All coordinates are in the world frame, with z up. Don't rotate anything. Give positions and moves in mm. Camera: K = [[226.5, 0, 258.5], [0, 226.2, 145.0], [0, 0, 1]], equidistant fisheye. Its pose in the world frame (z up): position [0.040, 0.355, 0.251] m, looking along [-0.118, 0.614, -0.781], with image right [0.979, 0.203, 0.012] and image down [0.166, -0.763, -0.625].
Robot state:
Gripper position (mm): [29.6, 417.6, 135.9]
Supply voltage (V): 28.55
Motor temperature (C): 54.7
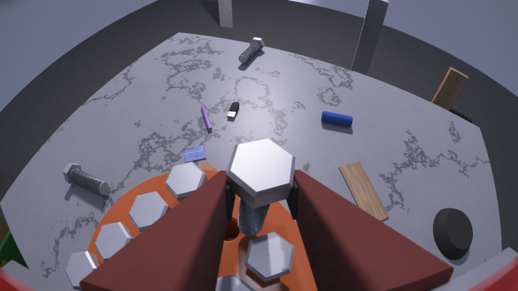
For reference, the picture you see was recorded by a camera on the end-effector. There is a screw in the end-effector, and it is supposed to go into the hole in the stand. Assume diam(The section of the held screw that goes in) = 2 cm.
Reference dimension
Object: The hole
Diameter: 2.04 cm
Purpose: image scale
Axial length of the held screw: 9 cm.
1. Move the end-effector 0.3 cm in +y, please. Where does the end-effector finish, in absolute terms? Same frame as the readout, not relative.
[29.6, 420.6, 135.9]
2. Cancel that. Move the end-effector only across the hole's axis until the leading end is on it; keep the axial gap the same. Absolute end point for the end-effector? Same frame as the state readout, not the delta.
[10.7, 413.2, 135.9]
